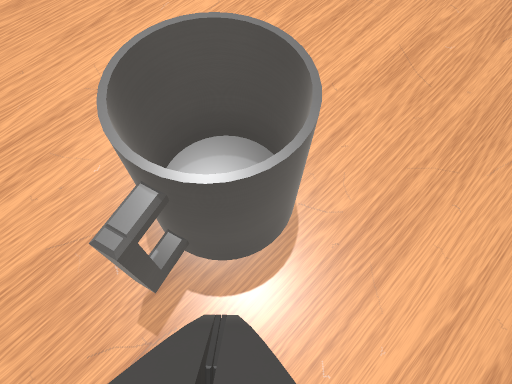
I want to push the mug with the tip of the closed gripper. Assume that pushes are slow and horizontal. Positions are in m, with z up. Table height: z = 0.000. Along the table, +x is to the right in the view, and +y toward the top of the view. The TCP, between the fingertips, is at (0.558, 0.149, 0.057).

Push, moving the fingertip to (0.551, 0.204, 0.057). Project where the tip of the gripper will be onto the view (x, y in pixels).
(210, 187)

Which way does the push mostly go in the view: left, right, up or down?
up

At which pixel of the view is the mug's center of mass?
(214, 167)

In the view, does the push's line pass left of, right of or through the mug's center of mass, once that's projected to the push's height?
Through it

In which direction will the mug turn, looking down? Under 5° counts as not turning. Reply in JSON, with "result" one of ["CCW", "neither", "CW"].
{"result": "neither"}

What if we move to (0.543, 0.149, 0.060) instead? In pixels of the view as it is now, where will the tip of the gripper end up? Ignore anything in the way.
(179, 321)

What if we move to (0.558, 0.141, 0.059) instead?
(220, 348)

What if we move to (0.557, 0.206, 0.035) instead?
(227, 204)

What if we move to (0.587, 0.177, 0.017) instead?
(289, 273)
